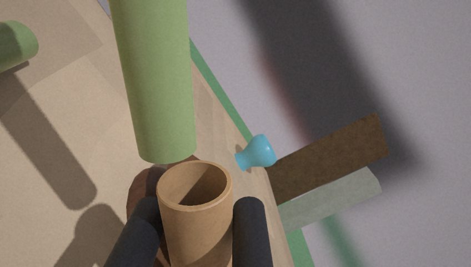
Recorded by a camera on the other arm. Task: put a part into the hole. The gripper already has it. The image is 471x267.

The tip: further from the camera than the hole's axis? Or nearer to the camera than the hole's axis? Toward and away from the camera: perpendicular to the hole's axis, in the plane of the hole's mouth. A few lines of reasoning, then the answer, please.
Tip at [168, 147], hole at [194, 181]
Gap along the axis ≈ 7.3 mm
Pushed straight in, it lands at [171, 166]
Its miss has a component of 18.7 px further from the camera
Scale that way ≈ 2.04 px/mm
Offset = 18.7 / 2.04 = 9.2 mm
=> further
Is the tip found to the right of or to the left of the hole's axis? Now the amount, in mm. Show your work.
Tip at [168, 147], hole at [194, 181]
Gap along the axis ≈ 7.3 mm
Pushed straight in, it lands at [171, 166]
Its miss has a component of 21.4 px to the left
Scale that way ≈ 3.34 px/mm
Offset = 21.4 / 3.34 = 6.4 mm
=> left, 6.4 mm
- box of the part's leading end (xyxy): [138, 133, 196, 164]
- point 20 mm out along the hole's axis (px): [188, 121]
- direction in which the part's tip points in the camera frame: [-0.01, 0.88, 0.48]
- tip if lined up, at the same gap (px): [192, 161]
